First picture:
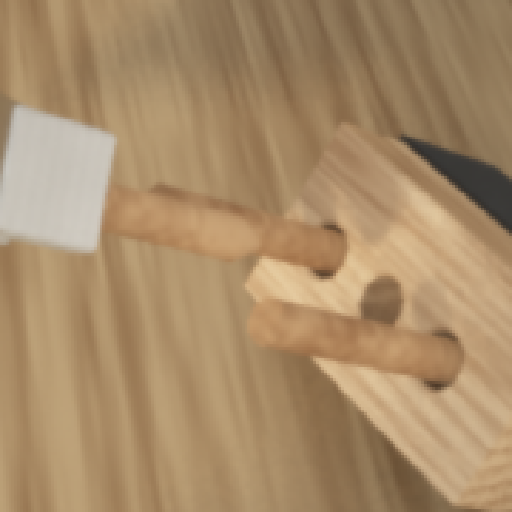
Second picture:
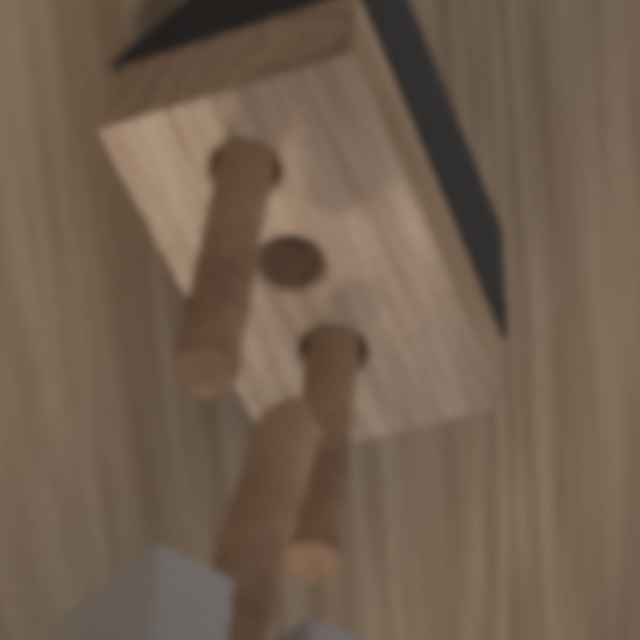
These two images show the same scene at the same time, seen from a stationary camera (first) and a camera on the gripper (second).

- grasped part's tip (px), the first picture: (254, 243)
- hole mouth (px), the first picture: (379, 302)
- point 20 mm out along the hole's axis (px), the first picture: (272, 276)
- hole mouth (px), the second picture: (290, 265)
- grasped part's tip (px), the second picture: (294, 406)
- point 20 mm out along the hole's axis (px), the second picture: (272, 393)
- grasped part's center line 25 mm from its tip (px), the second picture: (238, 597)
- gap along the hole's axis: 24.3 mm
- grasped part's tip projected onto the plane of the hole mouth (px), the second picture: (313, 247)
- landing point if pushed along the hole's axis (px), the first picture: (385, 277)
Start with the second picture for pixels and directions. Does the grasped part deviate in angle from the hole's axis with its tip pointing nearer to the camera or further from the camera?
further
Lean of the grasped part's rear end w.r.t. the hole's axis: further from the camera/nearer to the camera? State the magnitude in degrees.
nearer, 4°
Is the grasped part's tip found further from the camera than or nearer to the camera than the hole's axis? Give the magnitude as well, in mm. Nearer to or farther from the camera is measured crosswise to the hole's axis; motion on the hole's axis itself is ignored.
nearer, 2.6 mm
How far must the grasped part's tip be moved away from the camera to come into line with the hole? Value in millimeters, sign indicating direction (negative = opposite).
2.6
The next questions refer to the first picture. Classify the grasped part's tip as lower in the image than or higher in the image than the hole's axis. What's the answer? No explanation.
higher
